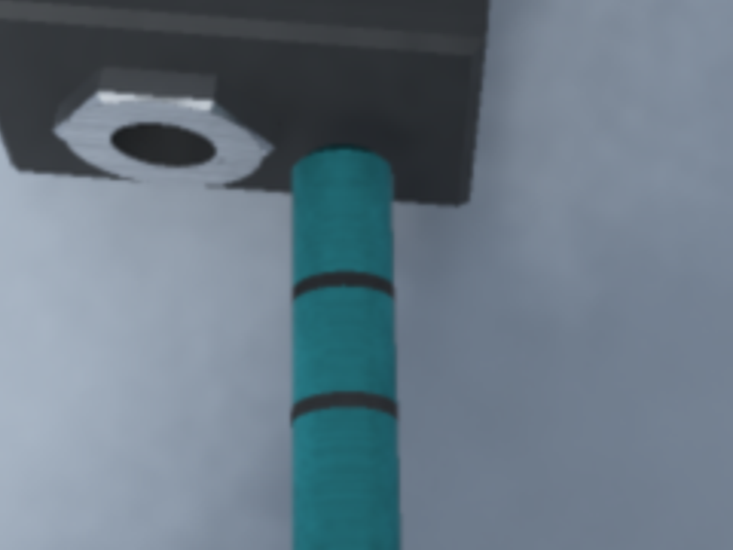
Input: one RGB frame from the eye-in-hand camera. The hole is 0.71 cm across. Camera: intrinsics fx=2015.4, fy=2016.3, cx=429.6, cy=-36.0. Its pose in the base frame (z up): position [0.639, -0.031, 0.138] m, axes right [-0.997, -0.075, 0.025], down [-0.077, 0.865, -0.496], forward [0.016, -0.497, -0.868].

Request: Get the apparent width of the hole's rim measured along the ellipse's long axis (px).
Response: 108

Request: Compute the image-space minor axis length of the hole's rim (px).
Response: 44

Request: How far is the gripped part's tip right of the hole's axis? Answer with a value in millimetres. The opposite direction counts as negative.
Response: 11.5

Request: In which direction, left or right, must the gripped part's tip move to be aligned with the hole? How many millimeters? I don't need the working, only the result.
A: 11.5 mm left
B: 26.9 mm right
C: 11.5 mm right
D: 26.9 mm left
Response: A

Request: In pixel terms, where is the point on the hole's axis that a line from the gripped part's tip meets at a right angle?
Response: (160, 167)

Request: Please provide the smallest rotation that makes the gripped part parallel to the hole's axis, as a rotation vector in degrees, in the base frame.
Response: [-2, 0, -6]

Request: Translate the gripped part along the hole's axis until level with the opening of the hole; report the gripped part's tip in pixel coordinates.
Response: (343, 135)

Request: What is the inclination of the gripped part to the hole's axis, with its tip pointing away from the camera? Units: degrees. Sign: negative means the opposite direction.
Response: 2

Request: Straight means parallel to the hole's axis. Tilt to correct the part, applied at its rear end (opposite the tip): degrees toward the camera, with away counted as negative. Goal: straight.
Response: -2°

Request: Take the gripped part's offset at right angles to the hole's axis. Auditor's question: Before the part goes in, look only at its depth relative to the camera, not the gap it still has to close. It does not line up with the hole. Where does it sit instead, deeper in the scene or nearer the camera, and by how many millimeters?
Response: Nearer the camera, 5.0 mm

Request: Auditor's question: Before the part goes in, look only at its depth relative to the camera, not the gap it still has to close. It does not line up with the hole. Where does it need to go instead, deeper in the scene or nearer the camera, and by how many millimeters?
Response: Deeper in the scene, 5.0 mm

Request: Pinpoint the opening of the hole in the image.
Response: (163, 144)

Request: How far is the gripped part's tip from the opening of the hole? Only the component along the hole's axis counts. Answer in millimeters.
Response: 1.7 mm

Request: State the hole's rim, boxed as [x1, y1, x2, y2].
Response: [109, 121, 217, 167]

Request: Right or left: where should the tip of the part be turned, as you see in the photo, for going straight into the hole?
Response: right

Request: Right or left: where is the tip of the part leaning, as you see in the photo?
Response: left

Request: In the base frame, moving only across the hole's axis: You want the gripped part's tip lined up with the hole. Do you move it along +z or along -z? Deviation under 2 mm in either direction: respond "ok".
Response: -z

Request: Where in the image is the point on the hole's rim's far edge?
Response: (162, 166)

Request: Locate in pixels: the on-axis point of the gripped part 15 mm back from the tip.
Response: (344, 385)

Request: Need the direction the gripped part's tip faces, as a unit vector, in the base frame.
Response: [0.11, -0.99, -0.03]

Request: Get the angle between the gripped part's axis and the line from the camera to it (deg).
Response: 64

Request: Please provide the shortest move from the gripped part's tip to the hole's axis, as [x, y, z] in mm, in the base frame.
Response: [12.0, 0.0, -3.7]

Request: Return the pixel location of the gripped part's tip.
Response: (341, 158)
